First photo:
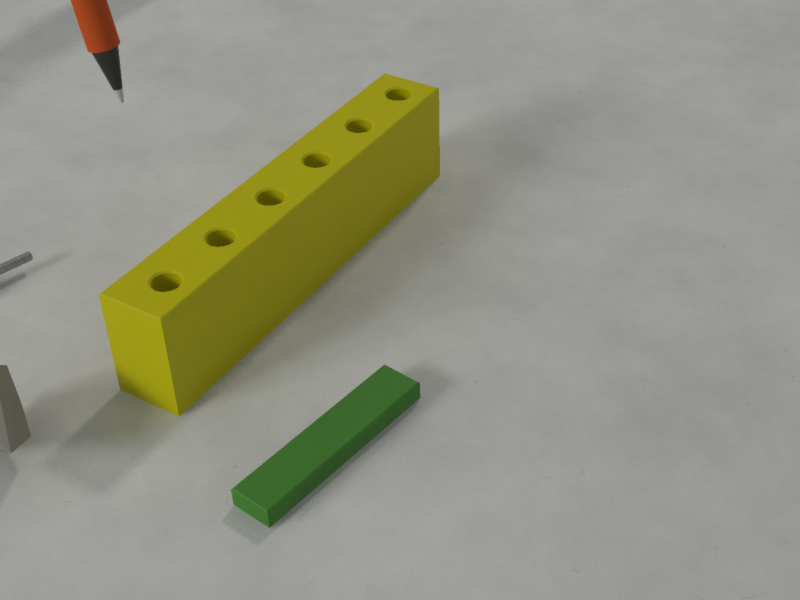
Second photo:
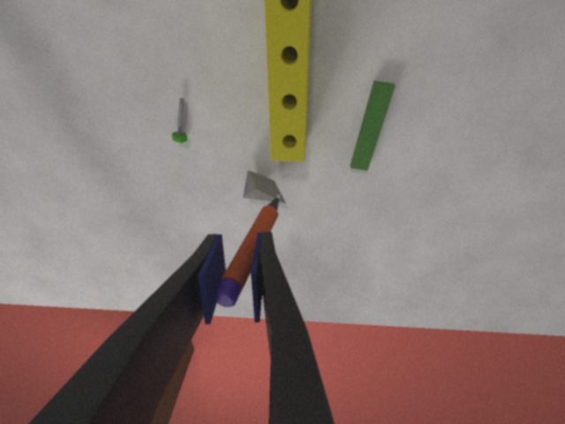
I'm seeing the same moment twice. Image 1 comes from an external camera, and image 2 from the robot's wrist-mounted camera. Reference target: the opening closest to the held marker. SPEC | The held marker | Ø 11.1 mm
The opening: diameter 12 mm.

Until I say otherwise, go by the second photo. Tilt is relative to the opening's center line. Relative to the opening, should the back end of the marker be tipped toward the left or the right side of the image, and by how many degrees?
Toward the right side, 10 degrees
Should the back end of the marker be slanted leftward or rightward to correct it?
It should be slanted rightward.
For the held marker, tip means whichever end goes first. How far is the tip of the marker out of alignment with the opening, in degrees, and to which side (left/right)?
10 degrees, right
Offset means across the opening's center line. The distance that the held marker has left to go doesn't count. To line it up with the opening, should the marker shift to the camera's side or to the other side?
the camera's side
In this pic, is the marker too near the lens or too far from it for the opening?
Too far
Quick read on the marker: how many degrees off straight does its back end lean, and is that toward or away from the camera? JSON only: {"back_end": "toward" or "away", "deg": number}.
{"back_end": "away", "deg": 2}
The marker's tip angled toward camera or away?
toward
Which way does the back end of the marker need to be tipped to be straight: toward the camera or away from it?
The back end needs to be tipped toward the camera.
